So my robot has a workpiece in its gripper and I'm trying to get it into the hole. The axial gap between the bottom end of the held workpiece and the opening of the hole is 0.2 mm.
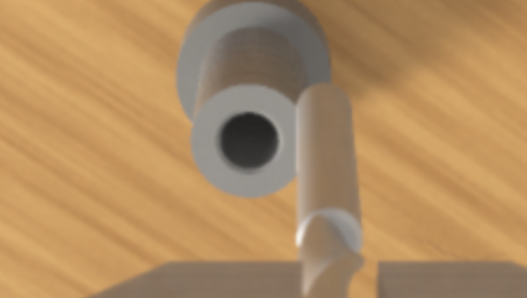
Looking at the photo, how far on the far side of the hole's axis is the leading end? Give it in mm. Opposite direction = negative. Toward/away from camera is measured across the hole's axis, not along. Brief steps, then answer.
Leading end at (323, 108), hole at (249, 142)
Gap along the axis ≈ 0.2 mm
Pushed straight in, it lands at (323, 107)
Its miss has a component of 35.5 px nearer to the camera
Scale that way ≈ 12.81 px/mm
Offset = 35.5 / 12.81 = 2.8 mm
Final answer: -2.8
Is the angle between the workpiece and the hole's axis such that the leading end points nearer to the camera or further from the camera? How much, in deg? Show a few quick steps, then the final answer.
If it were straight, the workpiece would be seen about 17° from end-on
It's seen about 17° from end-on
Its rear end leans 17 - 17 = 0°
Final answer: 0°
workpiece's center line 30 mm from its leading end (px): (331, 258)
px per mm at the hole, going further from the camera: 12.7
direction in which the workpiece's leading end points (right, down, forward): [0.00, -0.47, 0.88]
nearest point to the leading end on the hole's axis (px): (249, 142)
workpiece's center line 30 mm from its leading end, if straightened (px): (330, 258)
